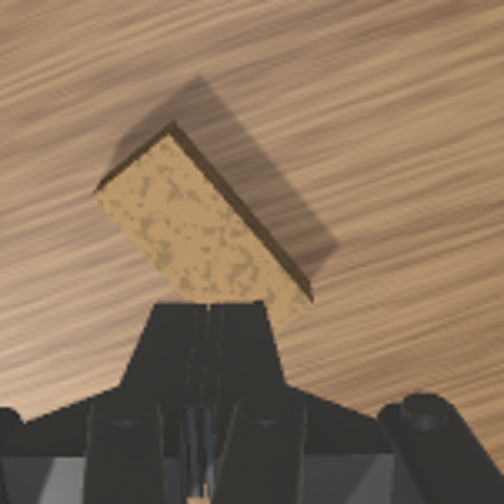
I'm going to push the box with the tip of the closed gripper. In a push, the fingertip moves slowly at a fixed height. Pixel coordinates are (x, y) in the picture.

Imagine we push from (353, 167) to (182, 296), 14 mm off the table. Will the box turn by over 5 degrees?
Yes
